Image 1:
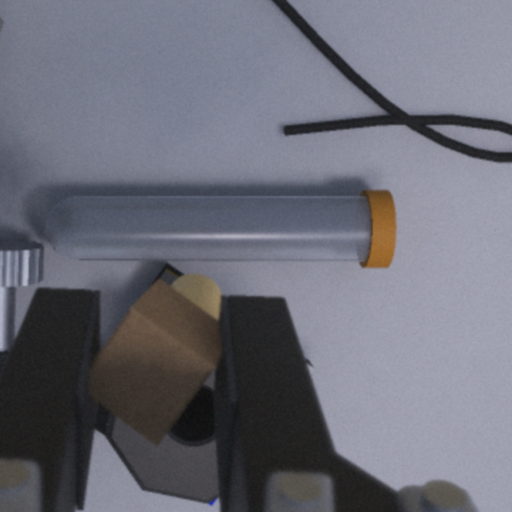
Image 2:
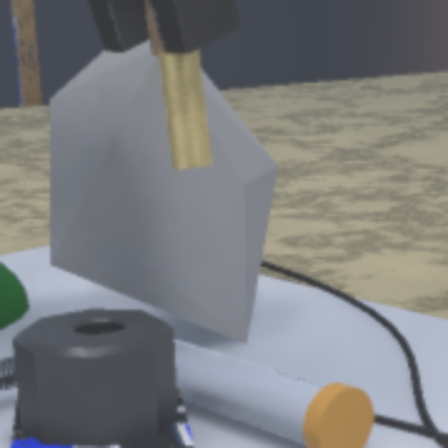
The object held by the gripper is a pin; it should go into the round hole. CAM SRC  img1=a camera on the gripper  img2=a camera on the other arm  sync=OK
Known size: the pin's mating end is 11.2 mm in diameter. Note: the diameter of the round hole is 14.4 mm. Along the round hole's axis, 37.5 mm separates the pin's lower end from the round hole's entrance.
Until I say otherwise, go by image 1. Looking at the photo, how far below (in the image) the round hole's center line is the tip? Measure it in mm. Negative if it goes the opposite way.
-36.2
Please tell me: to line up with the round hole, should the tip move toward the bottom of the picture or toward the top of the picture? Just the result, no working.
down
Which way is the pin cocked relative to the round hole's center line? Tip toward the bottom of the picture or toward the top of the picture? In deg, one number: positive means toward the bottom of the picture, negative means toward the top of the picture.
1.0
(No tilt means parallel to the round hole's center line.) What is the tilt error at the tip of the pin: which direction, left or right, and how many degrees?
Right, 8.8°
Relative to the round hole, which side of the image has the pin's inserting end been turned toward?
Right
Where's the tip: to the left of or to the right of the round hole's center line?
left
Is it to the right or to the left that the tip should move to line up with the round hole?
right
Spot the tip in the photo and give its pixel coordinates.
(194, 301)
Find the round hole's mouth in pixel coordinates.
(193, 415)
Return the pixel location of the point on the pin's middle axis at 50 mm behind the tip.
(151, 366)
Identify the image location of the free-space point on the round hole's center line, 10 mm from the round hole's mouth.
(194, 429)
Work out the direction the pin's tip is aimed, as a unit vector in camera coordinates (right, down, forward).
[0.18, -0.14, 0.97]
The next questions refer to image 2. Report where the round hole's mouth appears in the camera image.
(99, 325)
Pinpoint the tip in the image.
(192, 167)
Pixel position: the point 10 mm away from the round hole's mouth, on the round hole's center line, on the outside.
(96, 290)
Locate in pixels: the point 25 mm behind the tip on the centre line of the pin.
(181, 74)
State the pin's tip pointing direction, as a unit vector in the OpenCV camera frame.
[0.14, 0.96, 0.23]
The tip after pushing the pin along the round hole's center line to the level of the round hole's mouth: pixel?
(198, 298)
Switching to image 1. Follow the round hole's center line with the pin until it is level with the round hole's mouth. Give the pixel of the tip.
(189, 269)
